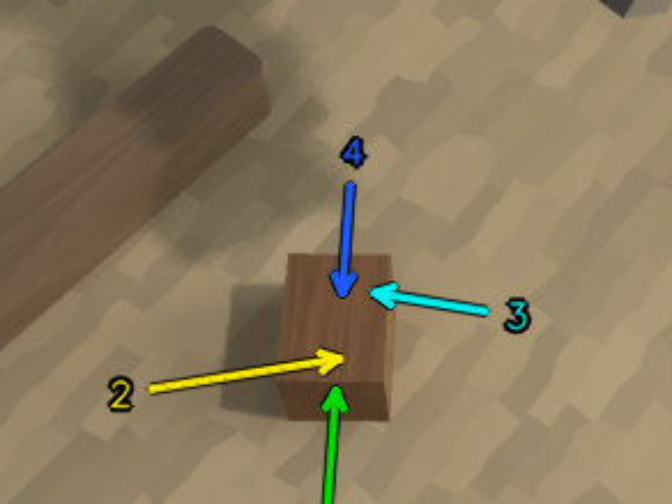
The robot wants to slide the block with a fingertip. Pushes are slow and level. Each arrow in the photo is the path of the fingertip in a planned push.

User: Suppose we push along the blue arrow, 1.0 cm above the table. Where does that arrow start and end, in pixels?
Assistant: From [350, 185] to [342, 293]

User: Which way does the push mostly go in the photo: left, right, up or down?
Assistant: down

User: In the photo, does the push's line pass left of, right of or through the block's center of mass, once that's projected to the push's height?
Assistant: Through it

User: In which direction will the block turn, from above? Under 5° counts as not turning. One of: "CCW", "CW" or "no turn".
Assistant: no turn
